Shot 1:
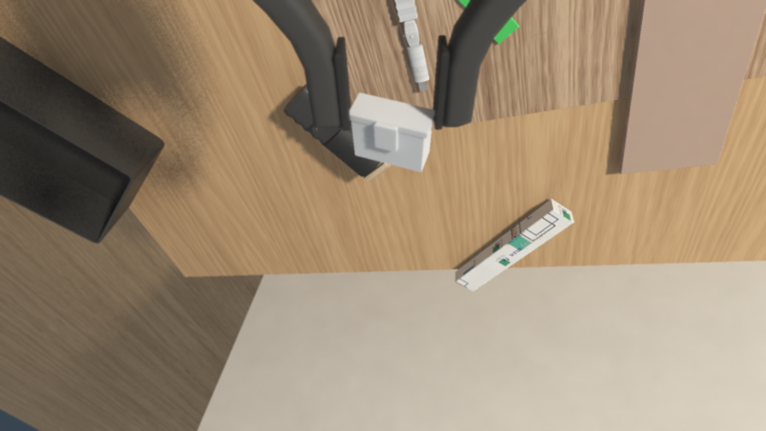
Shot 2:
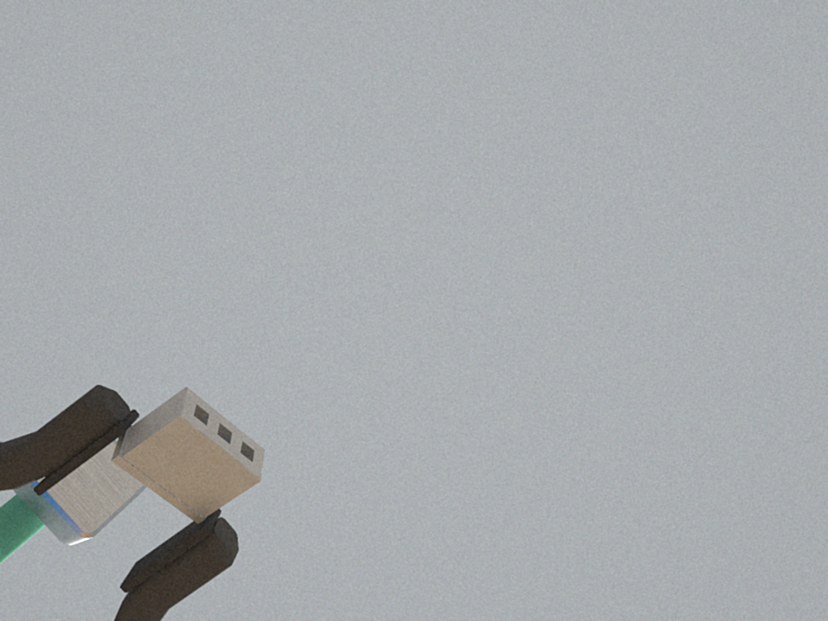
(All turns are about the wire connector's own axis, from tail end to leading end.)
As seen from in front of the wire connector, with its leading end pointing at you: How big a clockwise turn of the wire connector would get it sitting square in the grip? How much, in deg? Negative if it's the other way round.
19
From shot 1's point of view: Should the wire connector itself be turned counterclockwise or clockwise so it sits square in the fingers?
counterclockwise
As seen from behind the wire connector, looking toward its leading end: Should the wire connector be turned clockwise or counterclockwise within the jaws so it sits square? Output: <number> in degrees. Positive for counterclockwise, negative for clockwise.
19
